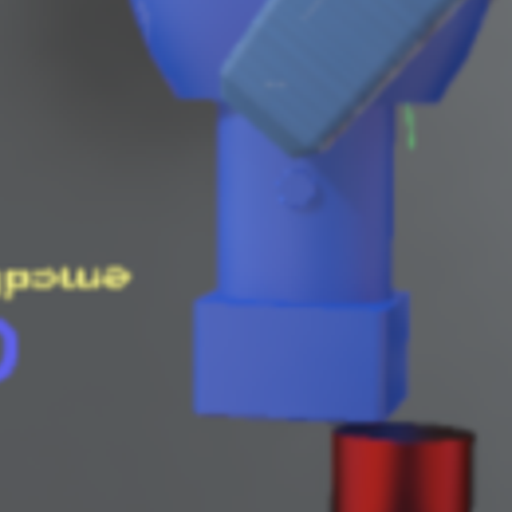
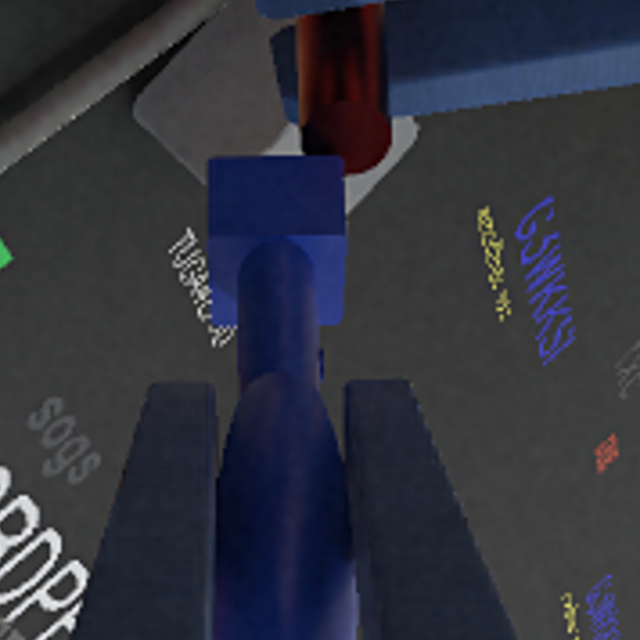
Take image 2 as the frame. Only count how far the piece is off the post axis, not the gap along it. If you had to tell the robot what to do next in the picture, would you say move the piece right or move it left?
I'd say move it right.
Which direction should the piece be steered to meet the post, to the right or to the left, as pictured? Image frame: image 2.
It should be steered to the right.
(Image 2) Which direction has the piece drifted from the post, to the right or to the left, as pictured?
It has drifted to the left.
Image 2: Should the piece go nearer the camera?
Yes
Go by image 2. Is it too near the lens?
No
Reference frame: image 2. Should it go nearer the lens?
Yes
